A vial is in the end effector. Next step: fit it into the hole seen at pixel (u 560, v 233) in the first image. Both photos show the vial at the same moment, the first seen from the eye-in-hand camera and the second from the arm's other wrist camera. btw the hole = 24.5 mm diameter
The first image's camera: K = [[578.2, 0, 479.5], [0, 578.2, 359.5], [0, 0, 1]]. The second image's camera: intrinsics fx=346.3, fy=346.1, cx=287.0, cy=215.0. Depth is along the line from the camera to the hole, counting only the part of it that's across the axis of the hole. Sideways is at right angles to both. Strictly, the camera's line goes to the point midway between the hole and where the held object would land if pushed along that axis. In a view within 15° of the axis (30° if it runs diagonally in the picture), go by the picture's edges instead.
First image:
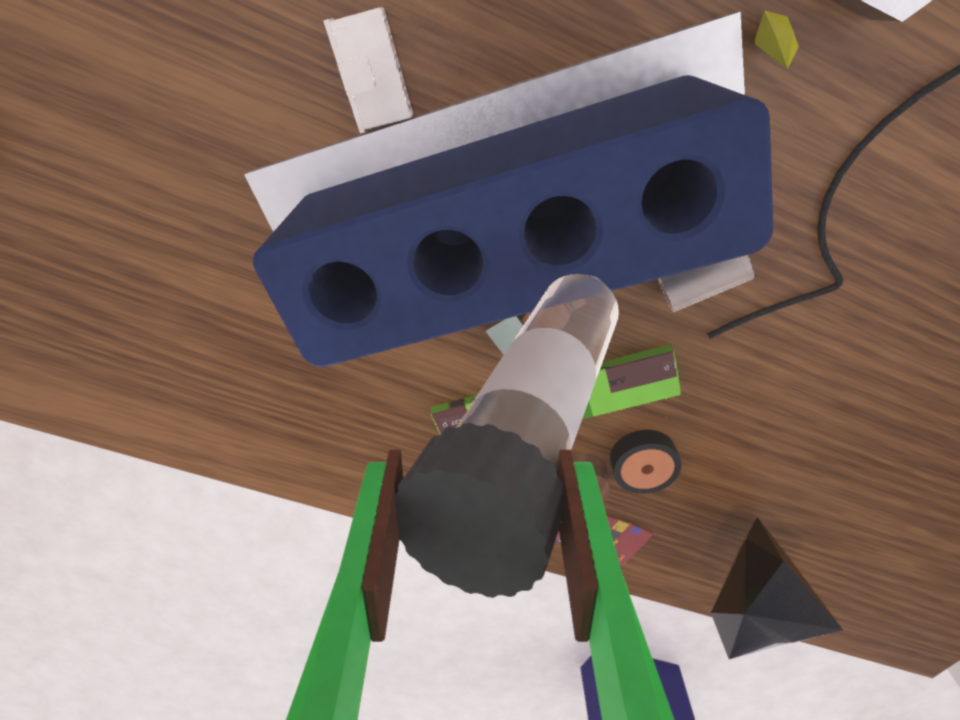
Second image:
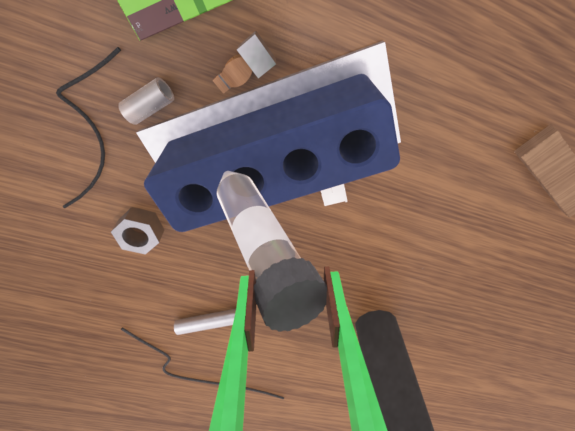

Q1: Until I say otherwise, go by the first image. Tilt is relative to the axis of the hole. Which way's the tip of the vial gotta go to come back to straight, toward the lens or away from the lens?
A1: Toward
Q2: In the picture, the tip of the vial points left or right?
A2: right
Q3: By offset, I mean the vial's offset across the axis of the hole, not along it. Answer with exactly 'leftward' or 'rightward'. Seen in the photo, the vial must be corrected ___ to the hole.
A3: leftward
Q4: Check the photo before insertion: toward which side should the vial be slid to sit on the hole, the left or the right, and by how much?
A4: The left, 4.0 mm
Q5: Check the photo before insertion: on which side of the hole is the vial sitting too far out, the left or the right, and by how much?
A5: The right, 4.0 mm
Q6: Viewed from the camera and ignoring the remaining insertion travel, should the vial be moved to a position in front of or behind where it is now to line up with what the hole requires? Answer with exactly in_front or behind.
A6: in_front
